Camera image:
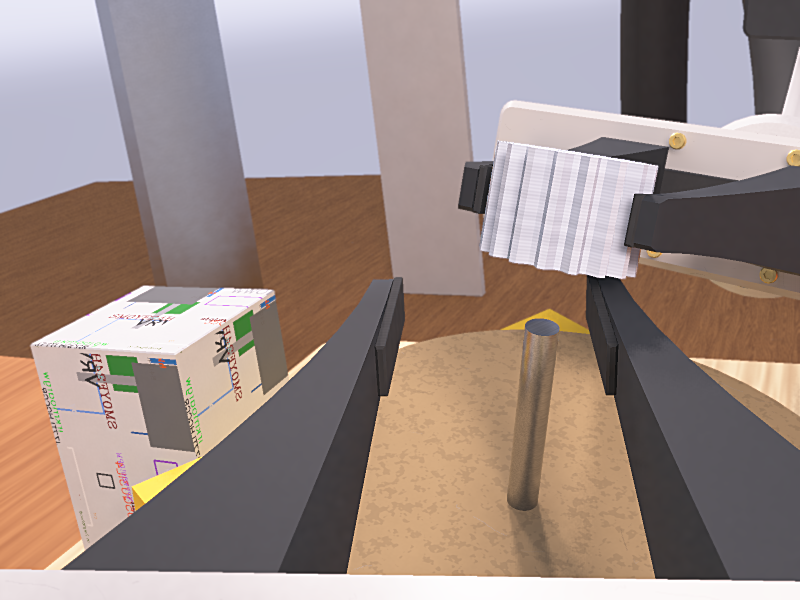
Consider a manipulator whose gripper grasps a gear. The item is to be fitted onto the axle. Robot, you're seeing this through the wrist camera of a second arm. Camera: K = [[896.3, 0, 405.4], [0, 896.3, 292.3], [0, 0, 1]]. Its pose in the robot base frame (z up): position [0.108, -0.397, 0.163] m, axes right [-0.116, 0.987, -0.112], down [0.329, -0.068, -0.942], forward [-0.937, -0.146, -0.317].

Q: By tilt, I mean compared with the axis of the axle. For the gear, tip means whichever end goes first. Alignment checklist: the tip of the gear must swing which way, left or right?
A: right
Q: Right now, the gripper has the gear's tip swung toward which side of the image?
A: Left
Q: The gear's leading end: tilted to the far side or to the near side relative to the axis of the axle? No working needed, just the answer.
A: Near side
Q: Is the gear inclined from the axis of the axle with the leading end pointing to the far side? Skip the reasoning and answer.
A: No
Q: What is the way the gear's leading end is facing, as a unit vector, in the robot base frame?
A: [0.15, -0.24, -0.96]
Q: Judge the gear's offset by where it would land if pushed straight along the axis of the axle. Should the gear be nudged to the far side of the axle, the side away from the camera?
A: No
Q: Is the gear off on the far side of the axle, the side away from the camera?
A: Yes
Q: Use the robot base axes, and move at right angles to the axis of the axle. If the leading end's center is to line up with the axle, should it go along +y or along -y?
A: -y
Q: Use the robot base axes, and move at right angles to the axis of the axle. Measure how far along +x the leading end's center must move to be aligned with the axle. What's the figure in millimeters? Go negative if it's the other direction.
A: +3.1
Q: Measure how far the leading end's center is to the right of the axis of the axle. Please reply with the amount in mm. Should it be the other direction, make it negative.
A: +1.3
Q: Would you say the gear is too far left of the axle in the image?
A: No
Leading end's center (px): (556, 260)
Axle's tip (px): (542, 327)
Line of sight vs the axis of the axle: 60.0°
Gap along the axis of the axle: 13.7 mm
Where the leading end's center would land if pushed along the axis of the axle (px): (549, 319)
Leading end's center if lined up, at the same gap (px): (549, 266)
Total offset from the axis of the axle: 3.5 mm
